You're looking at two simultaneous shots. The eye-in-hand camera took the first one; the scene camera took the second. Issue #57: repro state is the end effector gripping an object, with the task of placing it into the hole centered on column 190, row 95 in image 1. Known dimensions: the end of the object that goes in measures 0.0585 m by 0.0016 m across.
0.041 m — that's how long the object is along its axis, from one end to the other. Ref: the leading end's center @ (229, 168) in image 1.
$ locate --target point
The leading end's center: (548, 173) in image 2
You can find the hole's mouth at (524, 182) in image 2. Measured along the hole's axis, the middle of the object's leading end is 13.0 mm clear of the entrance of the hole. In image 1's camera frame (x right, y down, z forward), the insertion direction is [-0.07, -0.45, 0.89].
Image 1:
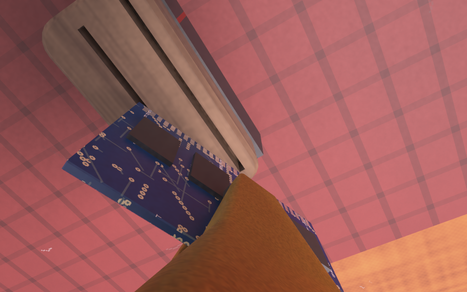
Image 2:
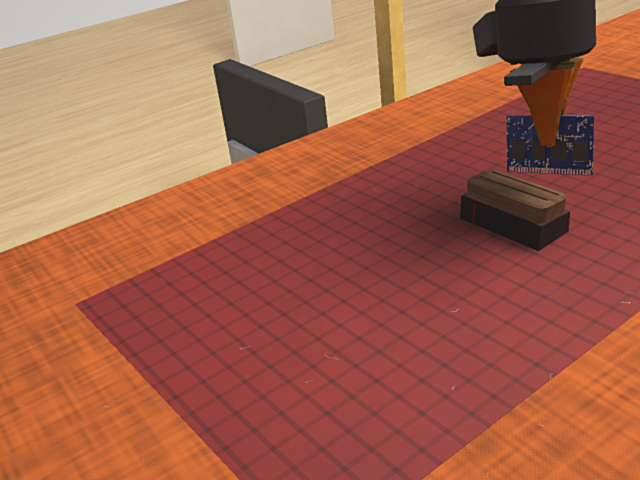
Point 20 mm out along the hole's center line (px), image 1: (186, 123)
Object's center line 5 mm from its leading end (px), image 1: (230, 176)
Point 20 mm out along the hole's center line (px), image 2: (526, 156)
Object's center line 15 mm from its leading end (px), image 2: (548, 152)
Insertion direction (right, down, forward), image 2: [0.04, 0.88, 0.47]
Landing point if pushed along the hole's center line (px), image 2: (547, 190)
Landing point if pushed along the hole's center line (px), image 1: (226, 147)
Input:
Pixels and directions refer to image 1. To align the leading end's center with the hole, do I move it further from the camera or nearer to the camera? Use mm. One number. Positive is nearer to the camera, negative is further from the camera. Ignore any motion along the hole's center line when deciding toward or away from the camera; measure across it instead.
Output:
+16.5
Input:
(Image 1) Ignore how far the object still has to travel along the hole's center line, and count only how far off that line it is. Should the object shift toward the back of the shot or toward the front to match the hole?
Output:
Toward the front
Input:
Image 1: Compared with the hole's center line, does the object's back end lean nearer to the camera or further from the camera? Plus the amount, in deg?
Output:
Nearer, 8°
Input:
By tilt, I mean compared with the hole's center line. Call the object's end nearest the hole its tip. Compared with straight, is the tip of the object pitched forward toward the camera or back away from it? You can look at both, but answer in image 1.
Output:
The tip is pitched back away from the camera.
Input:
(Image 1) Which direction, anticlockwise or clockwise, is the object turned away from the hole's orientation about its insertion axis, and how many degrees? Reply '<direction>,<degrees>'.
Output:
anticlockwise,21
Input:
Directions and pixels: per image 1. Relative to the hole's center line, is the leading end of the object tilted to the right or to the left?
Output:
Right
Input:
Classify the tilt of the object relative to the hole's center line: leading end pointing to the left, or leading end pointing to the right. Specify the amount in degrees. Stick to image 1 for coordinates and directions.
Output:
Right, 2°
